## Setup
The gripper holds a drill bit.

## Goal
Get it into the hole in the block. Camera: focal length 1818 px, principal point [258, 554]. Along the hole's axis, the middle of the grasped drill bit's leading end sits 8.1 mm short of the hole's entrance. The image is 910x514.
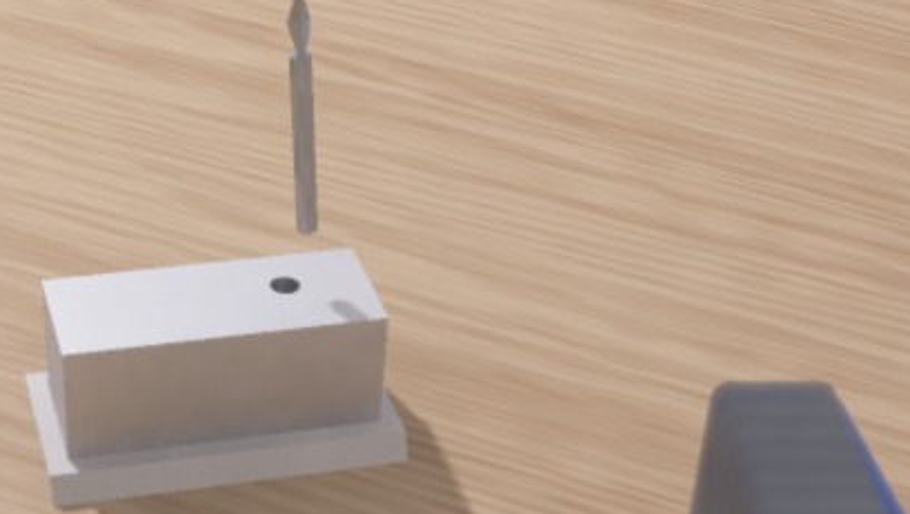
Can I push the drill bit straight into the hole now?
Not yet. Swing the drill bit's rear end 5 degrees to the right and 4 degrees toward the viewer, pivoting on its leading end. Move the drill bit 2.8 mm to the left and 1.5 mm toward the viewer. Then push it straight in.
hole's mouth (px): [285, 285]
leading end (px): [307, 230]
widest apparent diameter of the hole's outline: 31 px
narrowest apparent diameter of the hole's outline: 17 px
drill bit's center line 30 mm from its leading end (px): [298, 19]
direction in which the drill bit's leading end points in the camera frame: [0.05, 0.80, 0.60]
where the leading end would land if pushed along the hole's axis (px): [304, 280]
